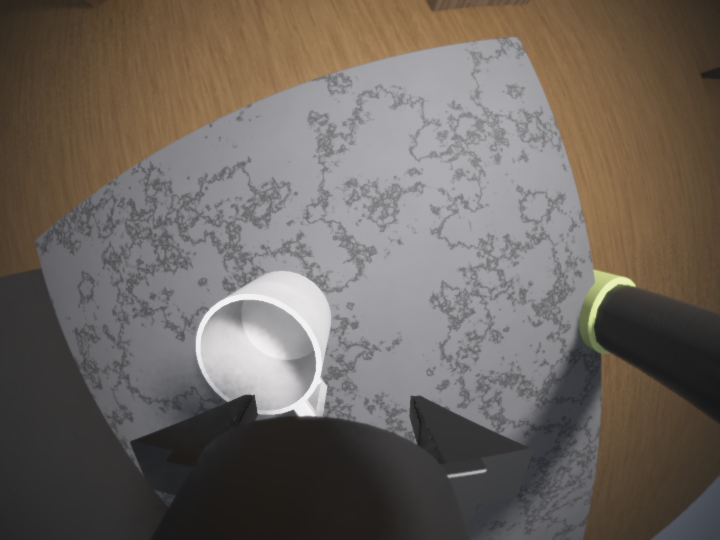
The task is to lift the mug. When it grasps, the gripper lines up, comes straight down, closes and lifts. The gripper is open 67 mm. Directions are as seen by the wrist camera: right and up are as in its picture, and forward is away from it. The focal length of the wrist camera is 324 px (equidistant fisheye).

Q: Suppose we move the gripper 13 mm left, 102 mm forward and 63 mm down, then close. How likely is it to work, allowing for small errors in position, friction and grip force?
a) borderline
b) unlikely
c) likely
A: b

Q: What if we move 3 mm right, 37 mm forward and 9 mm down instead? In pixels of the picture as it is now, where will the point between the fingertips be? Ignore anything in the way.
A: (342, 395)

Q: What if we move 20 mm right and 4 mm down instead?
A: (379, 416)
